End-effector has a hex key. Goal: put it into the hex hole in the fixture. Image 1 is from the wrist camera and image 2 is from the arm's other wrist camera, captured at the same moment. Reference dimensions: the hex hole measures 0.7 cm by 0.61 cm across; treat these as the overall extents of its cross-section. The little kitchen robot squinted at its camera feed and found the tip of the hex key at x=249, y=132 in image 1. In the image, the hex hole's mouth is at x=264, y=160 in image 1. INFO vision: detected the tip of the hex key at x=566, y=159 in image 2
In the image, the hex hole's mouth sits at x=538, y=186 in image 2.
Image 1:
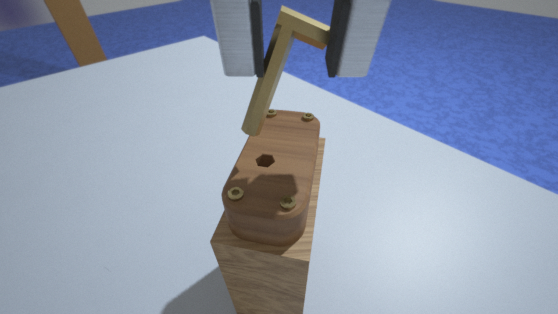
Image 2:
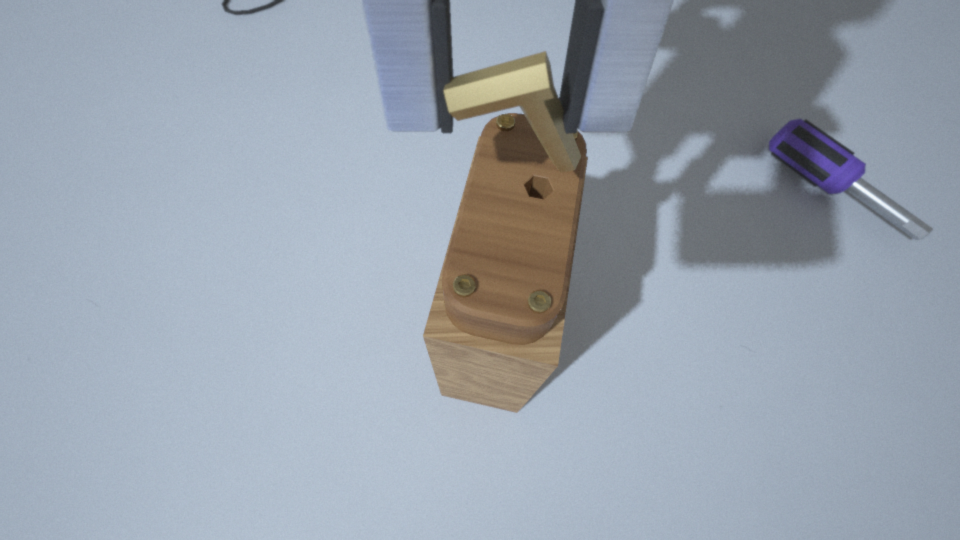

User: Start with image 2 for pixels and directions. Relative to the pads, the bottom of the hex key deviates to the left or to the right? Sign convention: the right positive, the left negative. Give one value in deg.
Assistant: 21
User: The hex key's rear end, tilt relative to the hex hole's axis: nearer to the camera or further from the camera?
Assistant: nearer
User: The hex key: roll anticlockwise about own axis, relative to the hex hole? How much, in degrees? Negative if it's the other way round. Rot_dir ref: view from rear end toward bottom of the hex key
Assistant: 13
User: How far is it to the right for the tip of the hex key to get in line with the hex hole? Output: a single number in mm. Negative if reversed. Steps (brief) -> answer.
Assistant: Bottom at x=566, y=159, hex hole at x=538, y=186
Gap along the axis ≈ 11.2 mm
Pushed straight in, it lands at x=556, y=190
Its miss has a component of 18.2 px to the right
Scale that way ≈ 4.25 px/mm
Offset = 18.2 / 4.25 = 4.3 mm
Final answer: -4.3
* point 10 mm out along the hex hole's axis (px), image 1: x=263, y=137
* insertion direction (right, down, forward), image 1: [0.02, 0.75, 0.67]
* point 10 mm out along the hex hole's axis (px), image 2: x=545, y=159
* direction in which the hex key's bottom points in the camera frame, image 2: [0.34, 0.10, 0.93]
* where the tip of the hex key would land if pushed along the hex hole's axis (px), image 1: x=252, y=158
